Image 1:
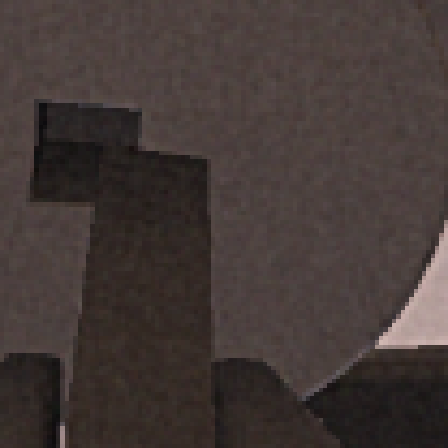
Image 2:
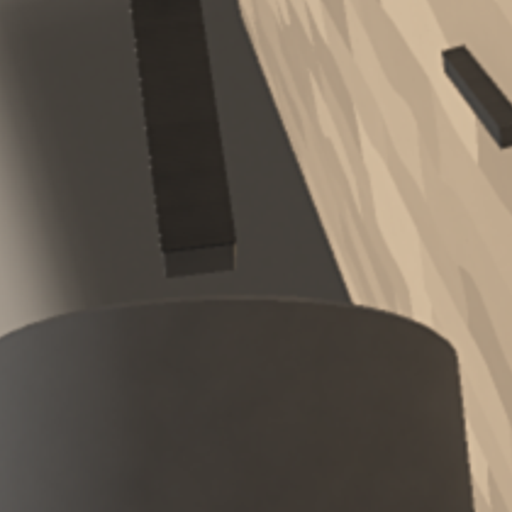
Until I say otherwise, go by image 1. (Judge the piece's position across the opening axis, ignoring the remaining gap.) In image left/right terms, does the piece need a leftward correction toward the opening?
Yes
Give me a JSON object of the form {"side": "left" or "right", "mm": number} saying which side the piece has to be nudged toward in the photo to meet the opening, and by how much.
{"side": "left", "mm": 5.1}
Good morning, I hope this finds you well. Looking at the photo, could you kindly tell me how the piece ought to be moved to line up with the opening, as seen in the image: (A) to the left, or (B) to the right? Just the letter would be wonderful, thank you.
A
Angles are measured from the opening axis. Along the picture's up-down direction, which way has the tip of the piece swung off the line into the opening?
Upward
